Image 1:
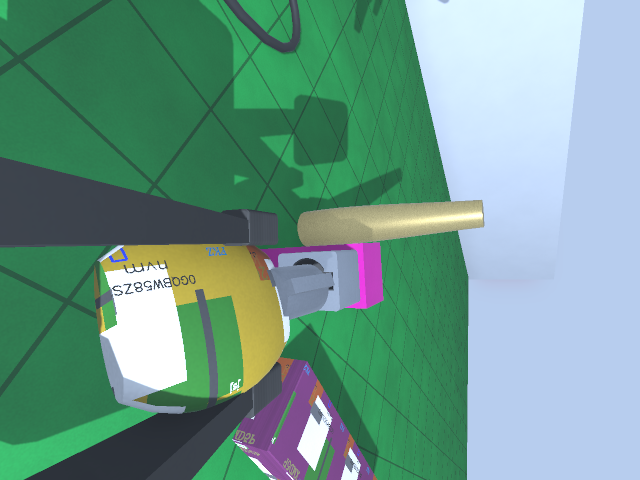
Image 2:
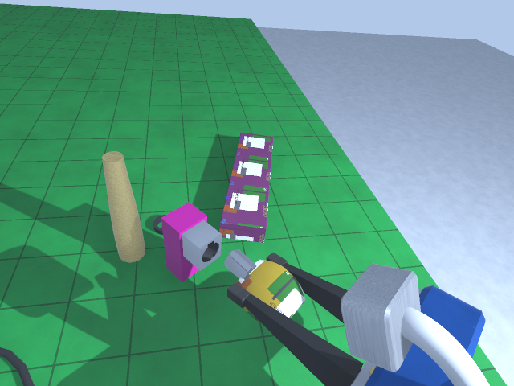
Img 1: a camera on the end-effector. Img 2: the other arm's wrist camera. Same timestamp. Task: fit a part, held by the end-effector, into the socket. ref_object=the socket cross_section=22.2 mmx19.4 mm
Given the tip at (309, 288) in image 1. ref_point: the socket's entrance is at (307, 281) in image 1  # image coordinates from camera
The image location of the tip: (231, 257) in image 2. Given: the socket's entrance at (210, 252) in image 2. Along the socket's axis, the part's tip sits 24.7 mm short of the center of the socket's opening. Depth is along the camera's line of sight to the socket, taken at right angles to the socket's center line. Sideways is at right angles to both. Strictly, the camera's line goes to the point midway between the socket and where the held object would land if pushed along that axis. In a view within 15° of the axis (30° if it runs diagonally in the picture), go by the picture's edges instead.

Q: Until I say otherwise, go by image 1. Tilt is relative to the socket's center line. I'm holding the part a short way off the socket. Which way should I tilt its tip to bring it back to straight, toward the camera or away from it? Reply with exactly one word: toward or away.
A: away
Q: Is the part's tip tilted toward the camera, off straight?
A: Yes.
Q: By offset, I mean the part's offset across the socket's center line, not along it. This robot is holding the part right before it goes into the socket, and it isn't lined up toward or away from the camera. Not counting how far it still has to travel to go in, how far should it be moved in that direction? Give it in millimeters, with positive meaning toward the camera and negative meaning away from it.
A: -16.0 mm
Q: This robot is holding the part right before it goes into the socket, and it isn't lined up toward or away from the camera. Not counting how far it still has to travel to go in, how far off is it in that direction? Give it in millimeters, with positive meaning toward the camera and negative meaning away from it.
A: +16.0 mm
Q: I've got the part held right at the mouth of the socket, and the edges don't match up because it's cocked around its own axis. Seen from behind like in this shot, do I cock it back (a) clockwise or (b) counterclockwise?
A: a
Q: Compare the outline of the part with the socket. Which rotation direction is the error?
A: Counterclockwise
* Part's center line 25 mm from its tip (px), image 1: (257, 298)
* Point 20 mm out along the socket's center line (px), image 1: (280, 287)
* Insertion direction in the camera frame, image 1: [0.49, -0.01, 0.87]
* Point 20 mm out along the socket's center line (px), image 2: (226, 265)
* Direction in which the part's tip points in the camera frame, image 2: [-0.72, -0.58, 0.39]
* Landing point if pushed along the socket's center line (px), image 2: (210, 240)
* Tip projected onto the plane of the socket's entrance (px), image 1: (340, 280)
